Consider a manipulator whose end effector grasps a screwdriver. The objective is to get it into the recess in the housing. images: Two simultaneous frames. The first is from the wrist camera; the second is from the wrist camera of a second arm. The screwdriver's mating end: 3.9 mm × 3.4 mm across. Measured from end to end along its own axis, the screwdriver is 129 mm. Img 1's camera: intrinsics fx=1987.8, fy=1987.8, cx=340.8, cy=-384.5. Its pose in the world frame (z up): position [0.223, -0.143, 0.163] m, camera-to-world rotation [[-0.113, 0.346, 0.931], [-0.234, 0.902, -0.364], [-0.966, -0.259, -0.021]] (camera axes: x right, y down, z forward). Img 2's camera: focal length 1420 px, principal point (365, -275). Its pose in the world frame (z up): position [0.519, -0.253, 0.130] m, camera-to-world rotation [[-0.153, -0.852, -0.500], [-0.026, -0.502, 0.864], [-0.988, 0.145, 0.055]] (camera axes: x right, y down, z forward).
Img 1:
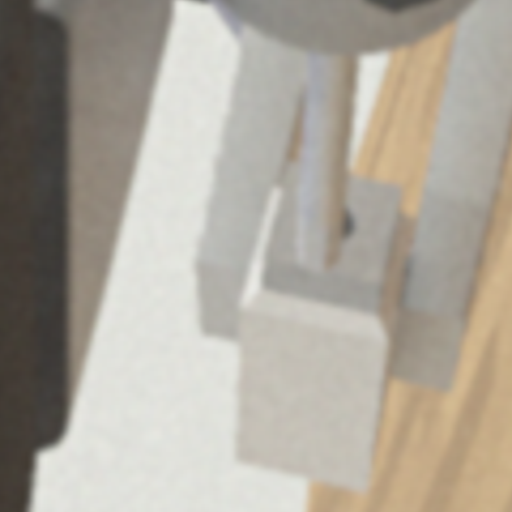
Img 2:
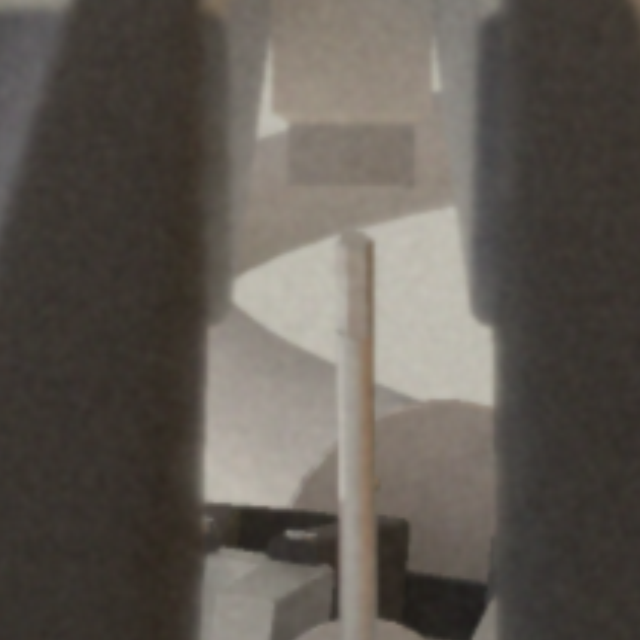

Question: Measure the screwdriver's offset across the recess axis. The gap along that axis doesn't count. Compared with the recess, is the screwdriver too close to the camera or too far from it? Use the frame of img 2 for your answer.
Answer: Too far
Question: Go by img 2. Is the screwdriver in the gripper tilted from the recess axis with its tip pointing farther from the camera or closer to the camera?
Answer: Closer
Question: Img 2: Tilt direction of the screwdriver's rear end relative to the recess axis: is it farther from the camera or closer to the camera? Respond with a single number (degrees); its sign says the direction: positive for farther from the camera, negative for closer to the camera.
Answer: 8
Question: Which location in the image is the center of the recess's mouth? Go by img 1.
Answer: (333, 220)
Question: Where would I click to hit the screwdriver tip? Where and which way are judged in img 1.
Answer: (318, 253)
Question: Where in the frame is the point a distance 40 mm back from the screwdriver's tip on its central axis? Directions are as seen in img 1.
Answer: (336, 25)
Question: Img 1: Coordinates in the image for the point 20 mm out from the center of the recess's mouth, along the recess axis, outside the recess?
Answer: (345, 97)
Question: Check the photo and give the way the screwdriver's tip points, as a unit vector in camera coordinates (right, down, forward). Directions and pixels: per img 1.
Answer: [-0.04, 0.65, 0.76]
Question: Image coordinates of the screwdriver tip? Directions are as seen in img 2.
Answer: (354, 239)
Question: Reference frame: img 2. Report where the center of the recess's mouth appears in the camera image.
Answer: (351, 164)
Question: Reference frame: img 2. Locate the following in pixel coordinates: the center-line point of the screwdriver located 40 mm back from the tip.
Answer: (358, 578)
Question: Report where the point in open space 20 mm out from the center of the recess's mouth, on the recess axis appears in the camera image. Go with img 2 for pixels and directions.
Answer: (350, 371)
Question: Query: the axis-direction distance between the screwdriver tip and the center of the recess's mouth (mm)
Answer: 12 mm
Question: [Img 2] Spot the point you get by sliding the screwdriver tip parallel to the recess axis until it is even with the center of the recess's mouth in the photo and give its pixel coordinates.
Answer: (355, 125)
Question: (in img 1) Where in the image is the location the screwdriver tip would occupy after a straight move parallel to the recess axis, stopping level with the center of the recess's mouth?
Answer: (312, 323)
